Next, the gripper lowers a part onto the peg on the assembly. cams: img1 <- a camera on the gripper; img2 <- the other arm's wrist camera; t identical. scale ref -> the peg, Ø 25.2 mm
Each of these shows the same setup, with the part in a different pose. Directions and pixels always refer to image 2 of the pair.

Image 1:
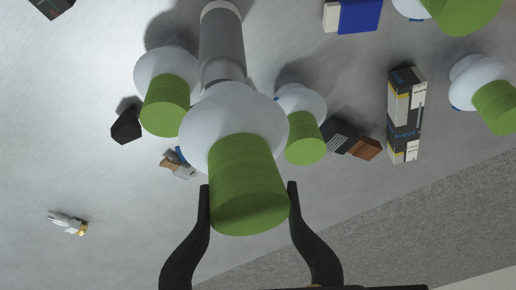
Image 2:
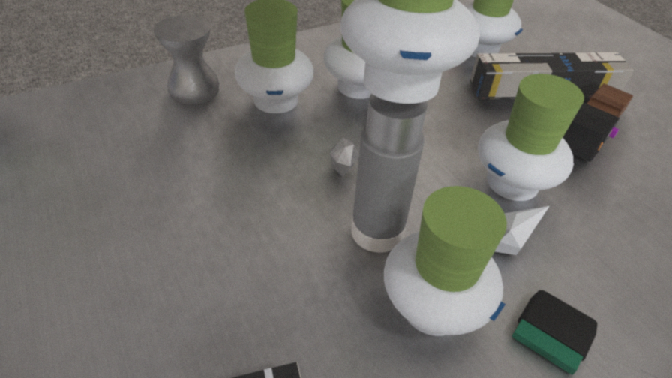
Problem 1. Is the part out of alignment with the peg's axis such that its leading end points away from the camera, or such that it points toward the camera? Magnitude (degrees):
Toward, 6°

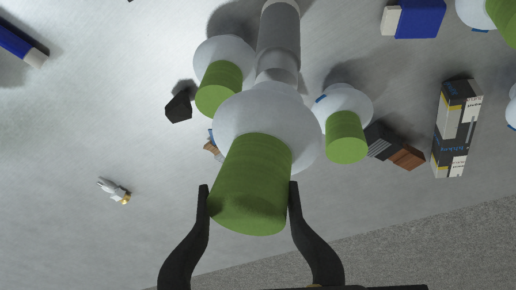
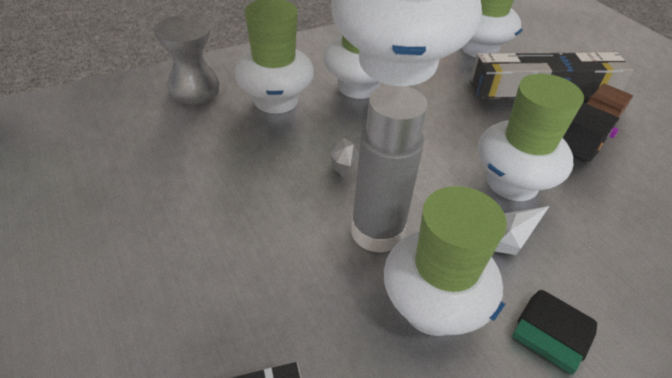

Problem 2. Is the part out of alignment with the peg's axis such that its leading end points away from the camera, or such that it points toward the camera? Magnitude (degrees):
Away, 8°

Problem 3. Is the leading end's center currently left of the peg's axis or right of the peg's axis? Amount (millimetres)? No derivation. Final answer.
Left, 3 mm

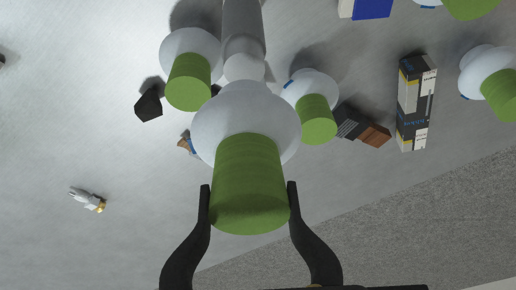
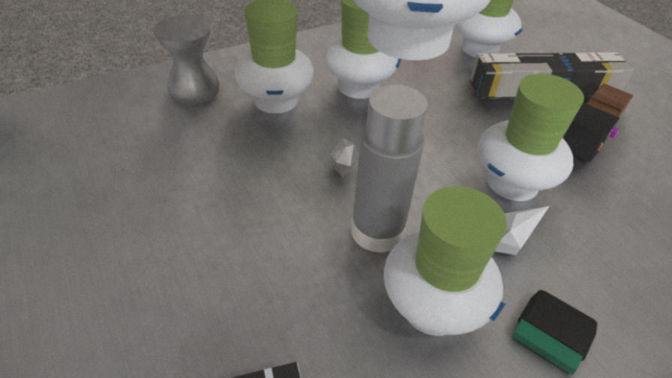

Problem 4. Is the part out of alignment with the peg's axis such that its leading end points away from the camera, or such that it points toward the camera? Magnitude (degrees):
0°

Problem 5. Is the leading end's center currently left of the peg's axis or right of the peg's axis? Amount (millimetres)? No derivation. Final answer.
0 mm

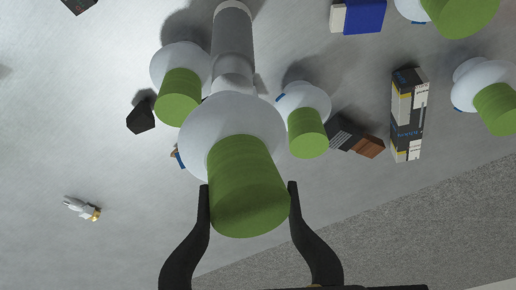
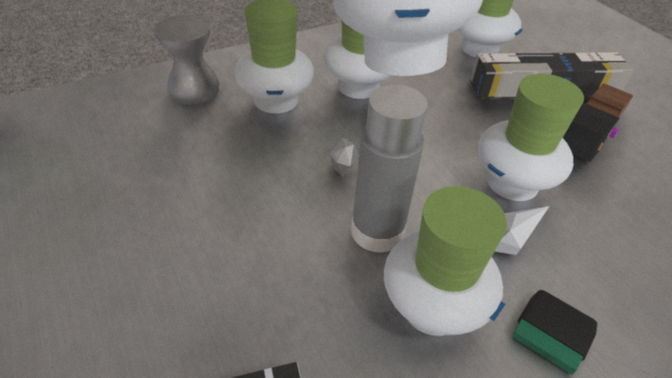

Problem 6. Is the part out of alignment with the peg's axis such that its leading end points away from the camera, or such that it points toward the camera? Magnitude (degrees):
Toward, 10°
